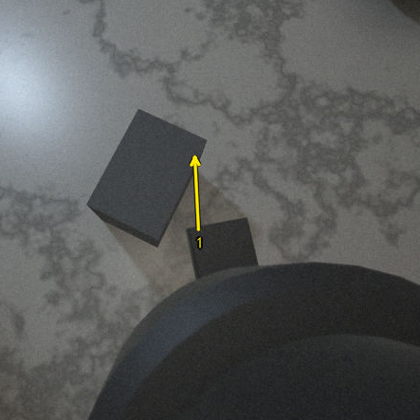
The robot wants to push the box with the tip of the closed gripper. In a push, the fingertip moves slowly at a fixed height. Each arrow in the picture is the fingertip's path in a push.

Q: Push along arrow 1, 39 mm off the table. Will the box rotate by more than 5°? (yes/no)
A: yes
